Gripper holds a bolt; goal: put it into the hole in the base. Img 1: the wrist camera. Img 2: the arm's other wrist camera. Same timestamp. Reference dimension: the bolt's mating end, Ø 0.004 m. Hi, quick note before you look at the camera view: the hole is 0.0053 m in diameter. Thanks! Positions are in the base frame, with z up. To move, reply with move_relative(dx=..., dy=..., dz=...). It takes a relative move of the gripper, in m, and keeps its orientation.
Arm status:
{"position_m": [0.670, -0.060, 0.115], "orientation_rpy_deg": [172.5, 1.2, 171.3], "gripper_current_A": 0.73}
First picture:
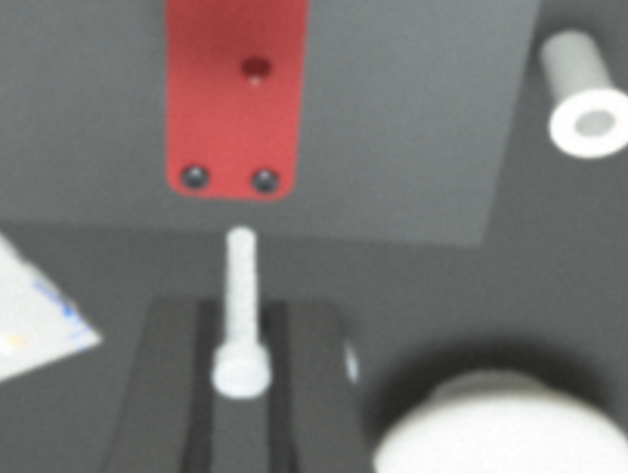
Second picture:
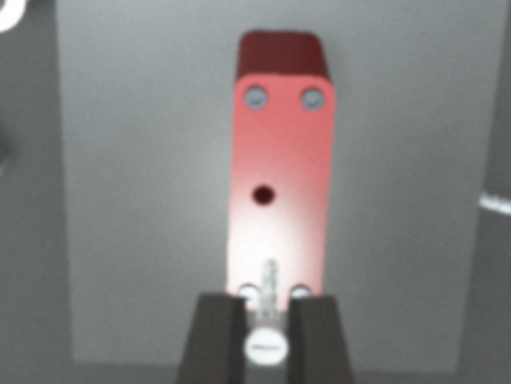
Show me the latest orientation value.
[172.5, 1.2, 171.3]

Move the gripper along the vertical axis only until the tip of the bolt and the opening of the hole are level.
move_relative(dx=0.000, dy=0.000, dz=-0.036)
